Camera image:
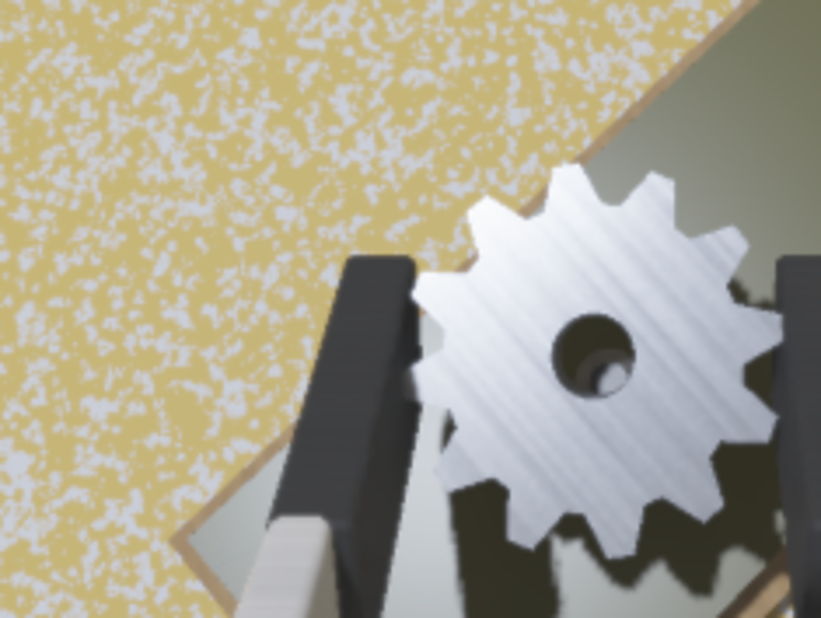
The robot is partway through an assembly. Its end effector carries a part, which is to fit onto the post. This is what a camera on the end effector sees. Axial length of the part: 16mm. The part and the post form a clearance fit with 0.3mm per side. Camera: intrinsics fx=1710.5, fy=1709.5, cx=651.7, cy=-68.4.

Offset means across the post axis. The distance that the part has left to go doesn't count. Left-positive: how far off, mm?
0.9 mm
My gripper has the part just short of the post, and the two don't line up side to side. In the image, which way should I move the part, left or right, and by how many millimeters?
Right, 0.9 mm
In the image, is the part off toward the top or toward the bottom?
Top
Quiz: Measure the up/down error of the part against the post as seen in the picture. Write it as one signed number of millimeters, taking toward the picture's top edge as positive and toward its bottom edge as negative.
+2.4 mm
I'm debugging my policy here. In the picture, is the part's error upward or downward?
Upward
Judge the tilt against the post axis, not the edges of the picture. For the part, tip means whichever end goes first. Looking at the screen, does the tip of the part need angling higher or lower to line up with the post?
Lower
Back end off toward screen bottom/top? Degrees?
Toward screen bottom, 8°
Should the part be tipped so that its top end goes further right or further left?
left
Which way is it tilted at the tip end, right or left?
left
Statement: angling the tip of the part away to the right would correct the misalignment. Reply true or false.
true
